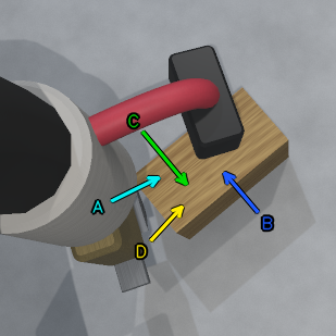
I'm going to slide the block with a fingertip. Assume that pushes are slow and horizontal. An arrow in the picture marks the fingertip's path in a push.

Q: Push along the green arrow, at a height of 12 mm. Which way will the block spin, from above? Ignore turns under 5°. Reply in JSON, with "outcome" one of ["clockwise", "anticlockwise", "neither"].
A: {"outcome": "anticlockwise"}
